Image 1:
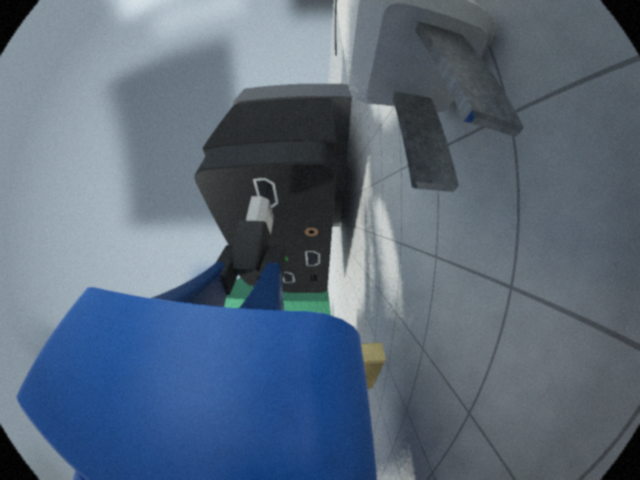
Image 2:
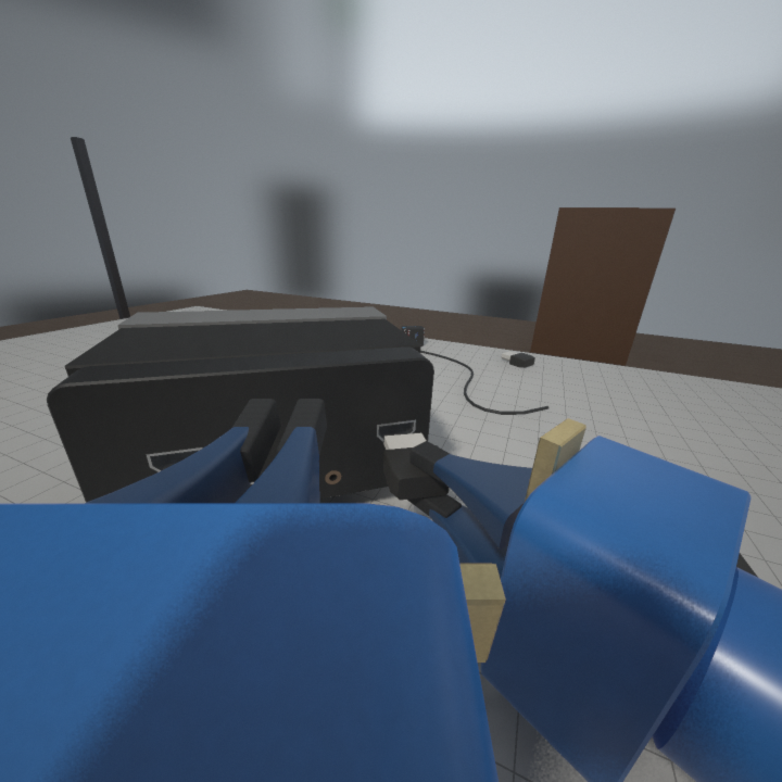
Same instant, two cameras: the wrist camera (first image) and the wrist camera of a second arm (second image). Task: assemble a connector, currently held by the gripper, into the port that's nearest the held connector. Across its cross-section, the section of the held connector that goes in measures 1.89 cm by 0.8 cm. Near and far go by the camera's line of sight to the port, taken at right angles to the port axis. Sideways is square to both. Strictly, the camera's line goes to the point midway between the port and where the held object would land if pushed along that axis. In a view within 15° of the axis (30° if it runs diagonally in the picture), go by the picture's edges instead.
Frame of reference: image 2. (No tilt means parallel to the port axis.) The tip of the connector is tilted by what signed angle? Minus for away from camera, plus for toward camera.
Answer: -4.6°
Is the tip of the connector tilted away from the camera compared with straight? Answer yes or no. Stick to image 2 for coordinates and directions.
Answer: yes
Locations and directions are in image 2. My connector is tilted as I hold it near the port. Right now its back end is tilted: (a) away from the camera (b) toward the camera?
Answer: b
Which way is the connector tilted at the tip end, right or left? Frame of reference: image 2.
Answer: Right
